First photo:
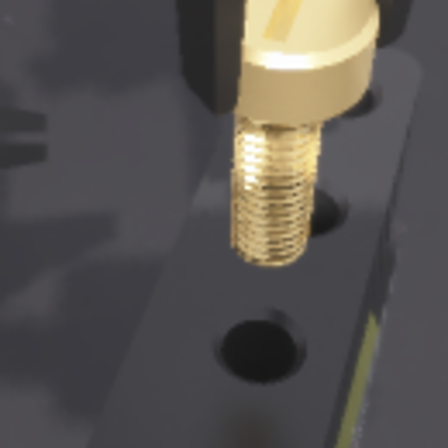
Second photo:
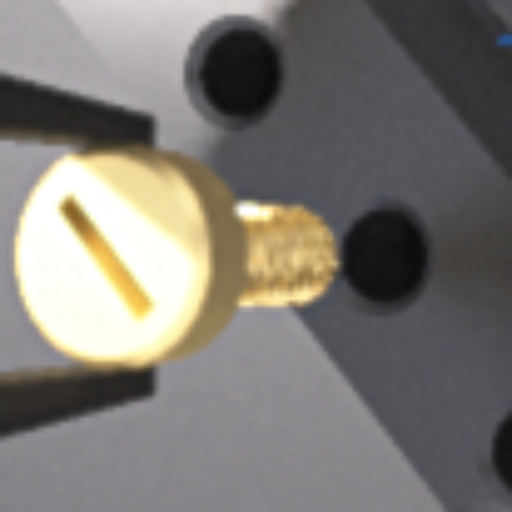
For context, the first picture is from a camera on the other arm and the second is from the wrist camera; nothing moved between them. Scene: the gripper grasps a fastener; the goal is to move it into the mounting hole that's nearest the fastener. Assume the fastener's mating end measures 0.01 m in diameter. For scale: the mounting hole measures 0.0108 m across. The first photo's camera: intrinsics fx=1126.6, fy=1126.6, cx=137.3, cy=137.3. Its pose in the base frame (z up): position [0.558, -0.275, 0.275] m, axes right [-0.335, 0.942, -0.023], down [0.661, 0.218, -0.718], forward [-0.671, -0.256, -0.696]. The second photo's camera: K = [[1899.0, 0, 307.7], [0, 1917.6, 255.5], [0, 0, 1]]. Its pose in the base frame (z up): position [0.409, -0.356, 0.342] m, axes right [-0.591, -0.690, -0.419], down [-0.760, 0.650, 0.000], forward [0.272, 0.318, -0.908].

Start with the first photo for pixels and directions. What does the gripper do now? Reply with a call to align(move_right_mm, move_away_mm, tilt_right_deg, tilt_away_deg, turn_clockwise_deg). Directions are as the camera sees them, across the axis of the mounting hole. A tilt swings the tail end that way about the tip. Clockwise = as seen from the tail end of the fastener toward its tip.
align(0.1, -0.1, 0, 0, 0)
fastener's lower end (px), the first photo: (268, 239)
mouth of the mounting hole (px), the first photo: (259, 344)
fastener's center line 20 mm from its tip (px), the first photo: (278, 126)
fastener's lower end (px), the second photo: (294, 256)
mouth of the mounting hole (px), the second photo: (378, 256)
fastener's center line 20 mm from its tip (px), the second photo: (203, 256)
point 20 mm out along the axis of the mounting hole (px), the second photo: (304, 256)
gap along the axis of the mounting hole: 22.7 mm
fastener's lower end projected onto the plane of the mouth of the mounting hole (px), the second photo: (379, 256)
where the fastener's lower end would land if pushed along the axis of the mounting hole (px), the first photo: (259, 343)
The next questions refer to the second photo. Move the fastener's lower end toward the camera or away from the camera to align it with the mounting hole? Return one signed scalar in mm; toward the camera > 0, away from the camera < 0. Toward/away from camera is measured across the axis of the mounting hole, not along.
-0.1
